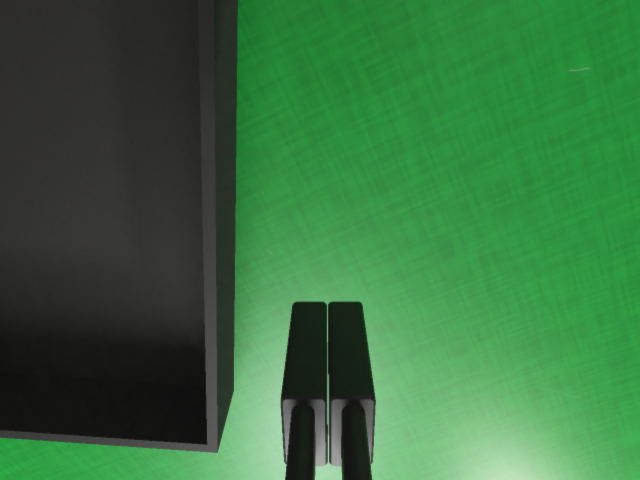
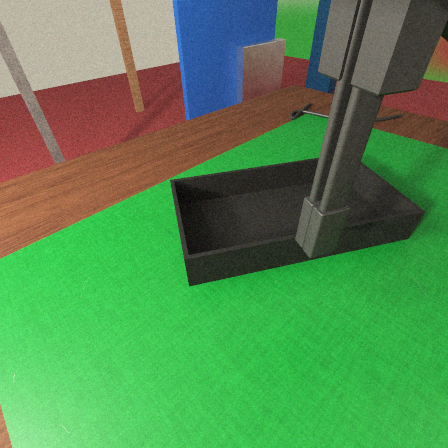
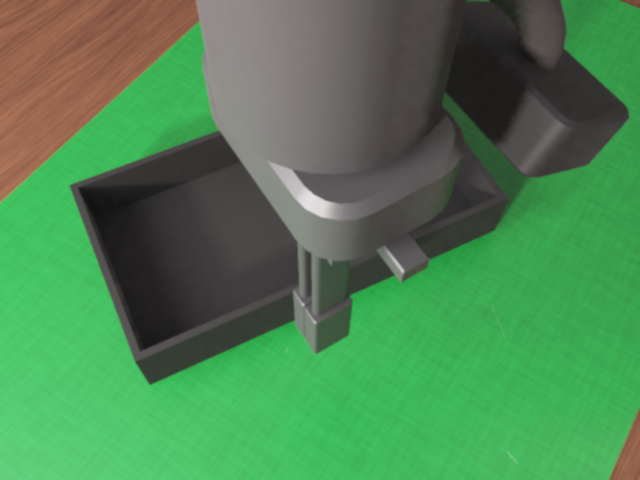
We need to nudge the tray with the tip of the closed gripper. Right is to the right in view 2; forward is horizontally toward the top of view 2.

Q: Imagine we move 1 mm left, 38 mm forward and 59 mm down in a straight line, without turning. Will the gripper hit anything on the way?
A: Yes.
